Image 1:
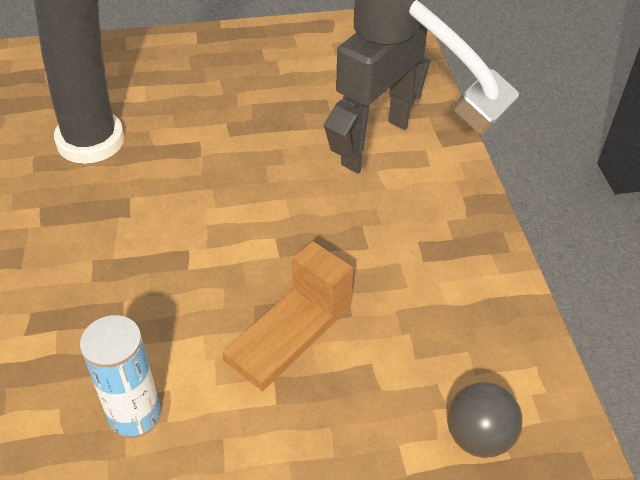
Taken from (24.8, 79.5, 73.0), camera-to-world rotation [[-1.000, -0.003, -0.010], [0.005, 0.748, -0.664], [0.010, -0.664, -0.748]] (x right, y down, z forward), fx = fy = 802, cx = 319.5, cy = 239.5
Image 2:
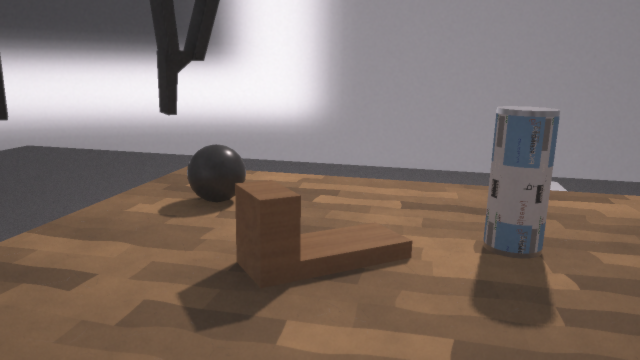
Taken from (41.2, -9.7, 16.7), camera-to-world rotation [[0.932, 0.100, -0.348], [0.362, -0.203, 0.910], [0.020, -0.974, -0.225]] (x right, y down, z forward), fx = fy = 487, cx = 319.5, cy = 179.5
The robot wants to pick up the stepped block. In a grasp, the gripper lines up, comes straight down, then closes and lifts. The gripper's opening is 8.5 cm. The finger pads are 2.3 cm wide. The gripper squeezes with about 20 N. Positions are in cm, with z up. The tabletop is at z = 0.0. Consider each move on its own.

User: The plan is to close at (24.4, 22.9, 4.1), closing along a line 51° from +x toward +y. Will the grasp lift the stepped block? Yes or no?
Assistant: Yes

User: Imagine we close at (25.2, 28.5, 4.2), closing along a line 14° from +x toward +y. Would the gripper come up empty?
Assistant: Yes.

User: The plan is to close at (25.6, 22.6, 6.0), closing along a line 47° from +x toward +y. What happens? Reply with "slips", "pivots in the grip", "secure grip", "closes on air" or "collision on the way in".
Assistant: secure grip

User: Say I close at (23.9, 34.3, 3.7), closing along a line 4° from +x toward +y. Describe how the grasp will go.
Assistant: The fingers miss it, and close on air.

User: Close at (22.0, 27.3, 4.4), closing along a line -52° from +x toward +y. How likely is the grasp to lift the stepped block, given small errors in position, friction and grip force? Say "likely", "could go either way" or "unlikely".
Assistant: unlikely
